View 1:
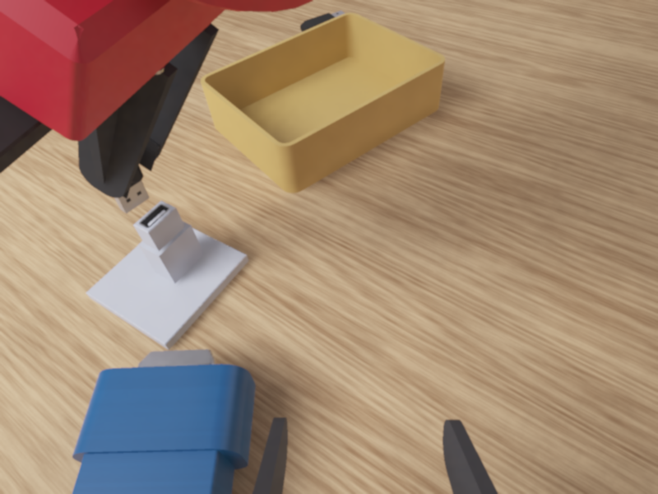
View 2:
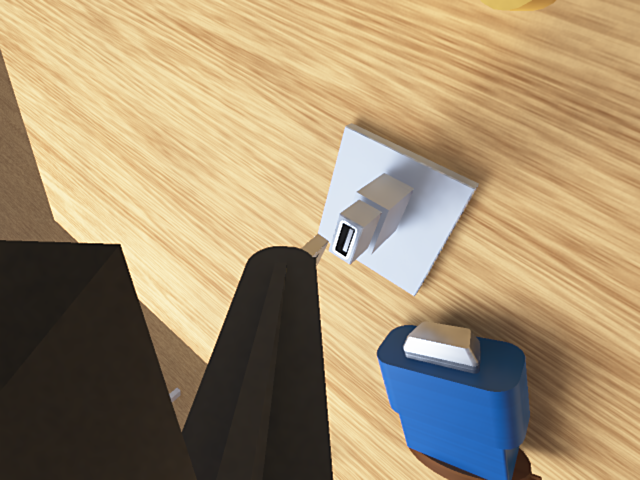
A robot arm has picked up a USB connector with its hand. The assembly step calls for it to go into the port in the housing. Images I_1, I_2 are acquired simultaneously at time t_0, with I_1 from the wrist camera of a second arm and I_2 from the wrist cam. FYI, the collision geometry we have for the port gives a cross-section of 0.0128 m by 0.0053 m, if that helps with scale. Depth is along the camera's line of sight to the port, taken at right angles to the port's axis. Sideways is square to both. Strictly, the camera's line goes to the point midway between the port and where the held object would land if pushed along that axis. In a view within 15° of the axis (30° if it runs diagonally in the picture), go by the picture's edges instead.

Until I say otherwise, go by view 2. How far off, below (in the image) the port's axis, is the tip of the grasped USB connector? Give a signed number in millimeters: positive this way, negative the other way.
-3.2
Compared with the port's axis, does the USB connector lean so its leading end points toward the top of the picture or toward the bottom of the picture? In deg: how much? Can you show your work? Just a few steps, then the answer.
Leading end at [318, 249]
10 mm back along its center line: [301, 264]
If it were straight, that would be at [299, 263]
The difference has a component of 1.7 px toward the bottom of the picture
At about 3.21 px/mm, that's 1.7 / 3.21 = 0.5 mm
Its tail end leans asin(0.5 / 10) = 3° that way, so its leading end points toward the top of the picture
Answer: Up, 3°
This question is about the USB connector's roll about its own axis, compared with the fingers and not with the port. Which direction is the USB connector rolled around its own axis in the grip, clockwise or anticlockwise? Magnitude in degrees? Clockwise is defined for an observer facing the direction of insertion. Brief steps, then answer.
Across its leading end, its midline runs from [312, 245] to [323, 253]
Square in the fingers, that would run from [312, 247] to [324, 251]
So it's rolled about 19° clockwise
Answer: Clockwise, 19°
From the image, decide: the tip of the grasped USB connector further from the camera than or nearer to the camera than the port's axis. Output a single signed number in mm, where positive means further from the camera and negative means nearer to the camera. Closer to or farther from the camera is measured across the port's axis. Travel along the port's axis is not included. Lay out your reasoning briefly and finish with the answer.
View 2: leading end at [318, 249], port at [344, 240]
View 1: leading end at [135, 203], port at [154, 215]
Let g be the gap along the axis, d the offset away from view 2's camera, and s the offset downward in view 2
s ≈ -3.2 mm
In view 2 it looks 8.6 mm out along the axis: 0.68 g + 0.73 d + 0.01 s = 8.6
In view 1 it looks -4.6 mm across the axis (right is positive): -1.0 d - 0.01 s = -4.6
Solving: g = 7.7 mm, d = 4.6 mm
Answer: 4.6
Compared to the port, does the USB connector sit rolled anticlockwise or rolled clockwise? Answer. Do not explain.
Clockwise
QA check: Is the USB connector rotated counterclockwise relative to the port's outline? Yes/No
No
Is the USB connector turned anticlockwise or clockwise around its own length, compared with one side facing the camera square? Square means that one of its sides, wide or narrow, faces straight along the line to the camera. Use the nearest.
Anticlockwise
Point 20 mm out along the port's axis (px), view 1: [136, 182]
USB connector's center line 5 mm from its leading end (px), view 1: [131, 195]
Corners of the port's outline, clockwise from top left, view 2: [342, 221], [356, 229], [346, 258], [334, 250]
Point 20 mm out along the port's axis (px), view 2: [309, 269]
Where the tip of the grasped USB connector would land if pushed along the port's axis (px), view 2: [331, 239]
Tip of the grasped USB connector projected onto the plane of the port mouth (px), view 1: [142, 215]
